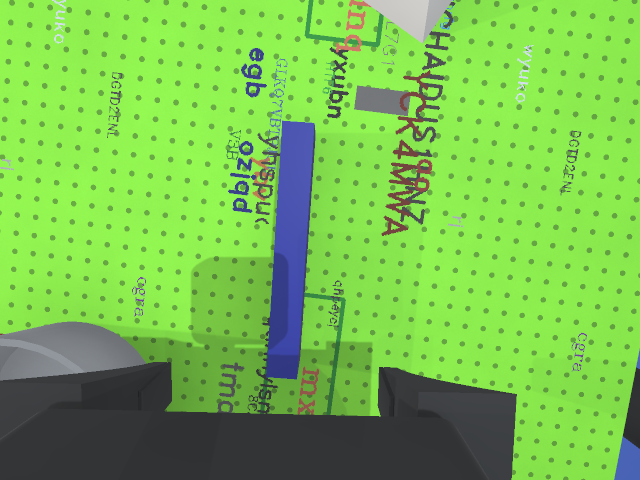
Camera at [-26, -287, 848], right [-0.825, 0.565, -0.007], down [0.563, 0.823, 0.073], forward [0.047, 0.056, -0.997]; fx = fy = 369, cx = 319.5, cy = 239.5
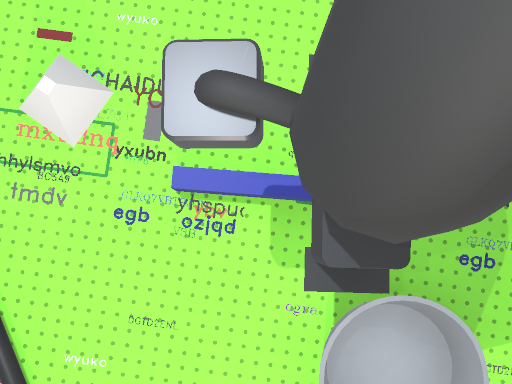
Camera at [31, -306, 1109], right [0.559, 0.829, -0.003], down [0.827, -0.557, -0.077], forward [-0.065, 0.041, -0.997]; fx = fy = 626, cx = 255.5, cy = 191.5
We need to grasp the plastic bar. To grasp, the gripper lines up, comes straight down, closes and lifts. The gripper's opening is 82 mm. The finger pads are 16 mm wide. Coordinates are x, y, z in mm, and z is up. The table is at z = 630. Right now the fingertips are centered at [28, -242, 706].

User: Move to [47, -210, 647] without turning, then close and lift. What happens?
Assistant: The fingers miss it, and close on air.

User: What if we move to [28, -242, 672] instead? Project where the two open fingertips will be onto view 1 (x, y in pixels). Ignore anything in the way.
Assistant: [199, 350] and [367, 354]

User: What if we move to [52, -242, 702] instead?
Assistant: [126, 410] and [326, 415]
